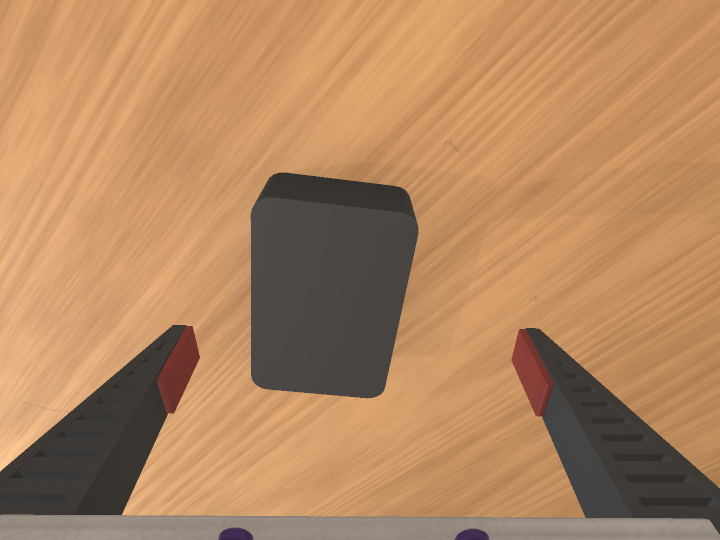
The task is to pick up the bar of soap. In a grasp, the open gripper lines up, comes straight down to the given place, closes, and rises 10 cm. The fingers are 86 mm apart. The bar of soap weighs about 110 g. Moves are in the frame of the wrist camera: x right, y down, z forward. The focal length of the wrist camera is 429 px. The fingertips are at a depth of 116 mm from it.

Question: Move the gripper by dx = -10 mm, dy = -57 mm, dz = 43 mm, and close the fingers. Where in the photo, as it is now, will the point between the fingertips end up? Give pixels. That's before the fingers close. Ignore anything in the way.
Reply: (329, 170)

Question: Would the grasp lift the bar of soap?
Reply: No
